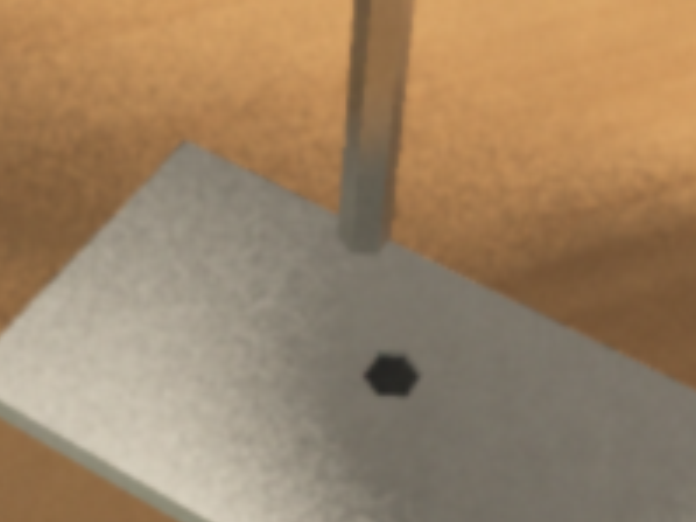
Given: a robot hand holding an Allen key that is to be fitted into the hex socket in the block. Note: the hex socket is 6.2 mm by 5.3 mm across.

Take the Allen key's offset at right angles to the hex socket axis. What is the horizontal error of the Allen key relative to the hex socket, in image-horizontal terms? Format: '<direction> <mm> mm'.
left 4 mm
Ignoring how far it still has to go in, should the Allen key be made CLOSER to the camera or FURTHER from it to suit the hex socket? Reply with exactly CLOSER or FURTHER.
CLOSER
